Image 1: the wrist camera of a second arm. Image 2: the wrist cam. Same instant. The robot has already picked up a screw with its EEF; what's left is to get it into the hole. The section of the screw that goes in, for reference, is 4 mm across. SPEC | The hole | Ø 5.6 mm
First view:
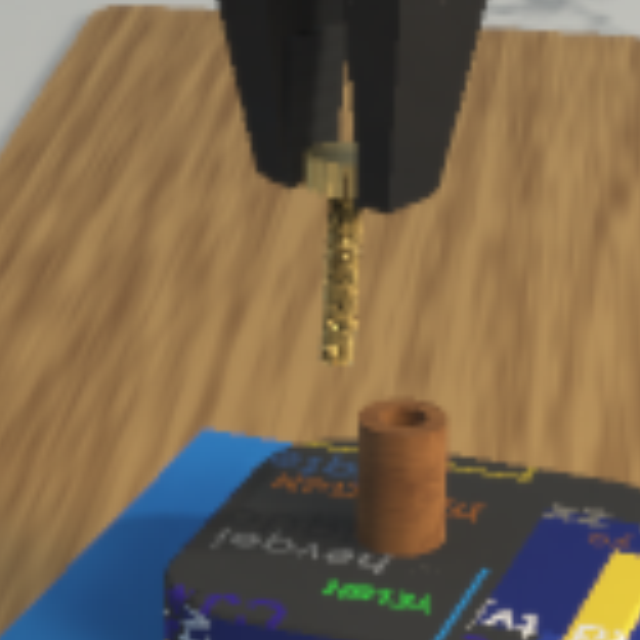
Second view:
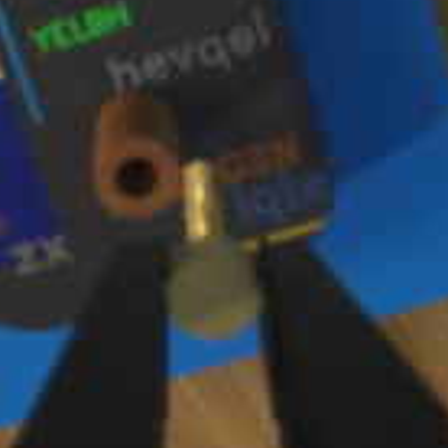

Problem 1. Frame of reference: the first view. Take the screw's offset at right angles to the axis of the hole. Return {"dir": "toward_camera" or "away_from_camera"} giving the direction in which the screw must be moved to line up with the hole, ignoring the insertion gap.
{"dir": "toward_camera"}

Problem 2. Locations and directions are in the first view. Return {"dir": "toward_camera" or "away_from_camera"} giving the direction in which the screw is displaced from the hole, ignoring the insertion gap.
{"dir": "away_from_camera"}

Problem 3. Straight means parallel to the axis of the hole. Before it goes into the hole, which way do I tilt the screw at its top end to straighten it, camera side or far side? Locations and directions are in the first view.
Camera side

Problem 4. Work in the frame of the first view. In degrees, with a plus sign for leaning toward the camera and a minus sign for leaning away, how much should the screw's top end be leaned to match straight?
+3°

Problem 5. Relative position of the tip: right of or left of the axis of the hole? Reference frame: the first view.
left

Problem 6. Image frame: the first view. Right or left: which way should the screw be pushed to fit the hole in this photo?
It should be pushed to the right.
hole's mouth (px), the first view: (403, 417)
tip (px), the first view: (337, 360)
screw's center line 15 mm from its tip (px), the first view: (343, 236)
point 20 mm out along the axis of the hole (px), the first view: (407, 256)
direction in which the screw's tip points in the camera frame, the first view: [-0.10, 0.91, 0.39]
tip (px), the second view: (201, 176)
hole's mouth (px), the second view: (136, 178)
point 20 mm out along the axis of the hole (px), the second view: (135, 258)
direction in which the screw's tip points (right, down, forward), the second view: [-0.01, -0.35, 0.94]
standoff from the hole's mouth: 6.1 mm
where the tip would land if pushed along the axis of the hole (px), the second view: (199, 155)
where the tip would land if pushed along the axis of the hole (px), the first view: (336, 408)
